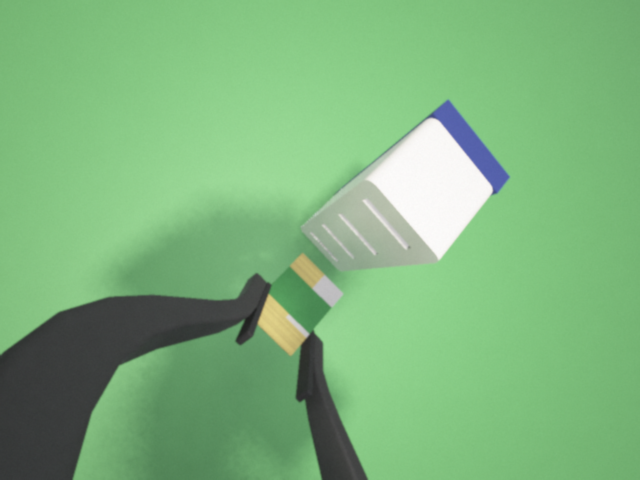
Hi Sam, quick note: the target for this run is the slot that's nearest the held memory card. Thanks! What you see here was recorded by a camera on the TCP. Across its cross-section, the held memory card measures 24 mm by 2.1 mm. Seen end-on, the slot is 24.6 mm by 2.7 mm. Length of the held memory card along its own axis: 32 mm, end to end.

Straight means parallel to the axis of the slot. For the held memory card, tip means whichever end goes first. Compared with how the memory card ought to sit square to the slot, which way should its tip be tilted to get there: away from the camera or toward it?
Toward it

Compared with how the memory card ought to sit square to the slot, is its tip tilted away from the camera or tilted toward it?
Away from the camera

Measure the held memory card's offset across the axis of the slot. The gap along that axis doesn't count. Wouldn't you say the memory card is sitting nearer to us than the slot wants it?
Yes
